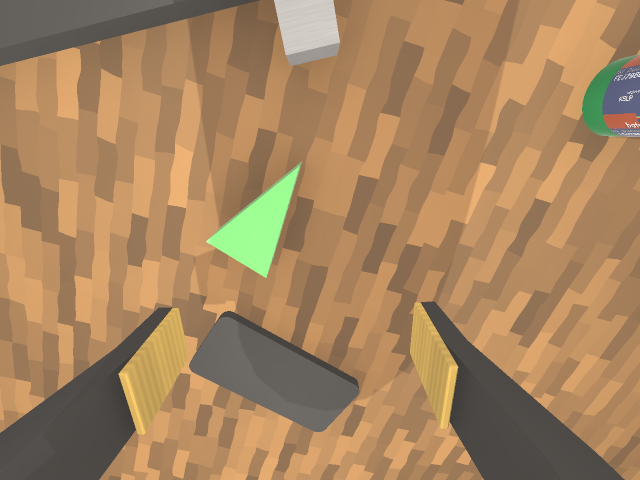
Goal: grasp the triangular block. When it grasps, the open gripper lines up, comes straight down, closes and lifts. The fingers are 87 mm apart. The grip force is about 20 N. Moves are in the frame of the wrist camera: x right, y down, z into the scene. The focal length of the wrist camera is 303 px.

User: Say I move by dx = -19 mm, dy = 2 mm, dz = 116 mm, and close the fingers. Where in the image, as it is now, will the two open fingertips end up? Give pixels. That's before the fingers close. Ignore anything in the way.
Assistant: [226, 288] and [340, 286]

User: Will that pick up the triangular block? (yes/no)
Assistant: no

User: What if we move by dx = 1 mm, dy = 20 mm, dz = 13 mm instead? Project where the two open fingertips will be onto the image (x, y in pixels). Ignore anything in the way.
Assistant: [200, 369] and [404, 365]

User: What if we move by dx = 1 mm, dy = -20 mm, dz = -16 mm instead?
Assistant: [165, 285] and [427, 279]

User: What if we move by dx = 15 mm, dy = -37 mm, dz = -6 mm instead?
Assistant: [219, 236] and [458, 230]

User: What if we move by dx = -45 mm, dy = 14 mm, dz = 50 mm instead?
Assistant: [143, 330] and [301, 327]
